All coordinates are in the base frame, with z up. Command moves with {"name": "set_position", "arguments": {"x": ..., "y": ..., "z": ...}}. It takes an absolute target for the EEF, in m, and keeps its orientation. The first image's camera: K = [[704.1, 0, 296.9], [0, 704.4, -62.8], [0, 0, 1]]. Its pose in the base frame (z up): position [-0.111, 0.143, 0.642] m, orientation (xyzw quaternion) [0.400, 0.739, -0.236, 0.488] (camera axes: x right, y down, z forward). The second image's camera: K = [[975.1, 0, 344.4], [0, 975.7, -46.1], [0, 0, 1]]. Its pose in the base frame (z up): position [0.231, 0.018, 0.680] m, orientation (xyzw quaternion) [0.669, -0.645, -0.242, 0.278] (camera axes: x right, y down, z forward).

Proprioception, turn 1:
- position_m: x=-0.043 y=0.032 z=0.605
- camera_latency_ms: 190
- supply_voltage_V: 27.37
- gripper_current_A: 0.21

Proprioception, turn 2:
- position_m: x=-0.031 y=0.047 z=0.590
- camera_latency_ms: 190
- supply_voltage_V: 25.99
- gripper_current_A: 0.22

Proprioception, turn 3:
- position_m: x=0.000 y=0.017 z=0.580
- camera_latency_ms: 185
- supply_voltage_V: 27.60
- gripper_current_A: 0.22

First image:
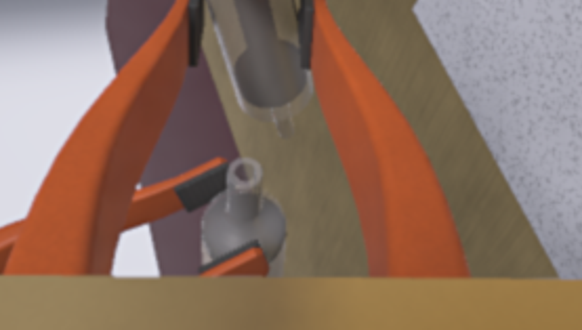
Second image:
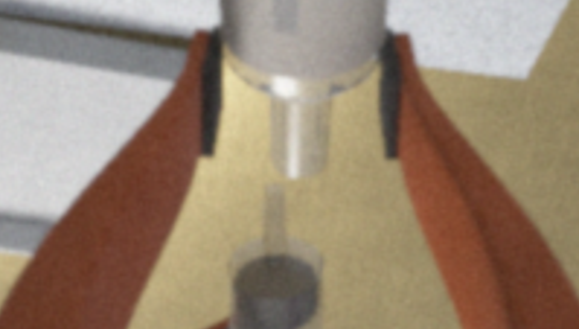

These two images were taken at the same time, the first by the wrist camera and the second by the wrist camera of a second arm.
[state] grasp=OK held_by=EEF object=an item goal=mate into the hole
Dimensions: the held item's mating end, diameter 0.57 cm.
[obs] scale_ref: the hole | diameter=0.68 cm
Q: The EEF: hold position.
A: {"name": "set_position", "arguments": {"x": 0.000, "y": 0.017, "z": 0.580}}

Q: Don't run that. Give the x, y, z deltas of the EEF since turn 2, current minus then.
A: x=0.031 y=-0.030 z=-0.010

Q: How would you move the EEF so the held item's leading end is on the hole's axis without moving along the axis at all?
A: {"name": "set_position", "arguments": {"x": 0.002, "y": 0.012, "z": 0.591}}
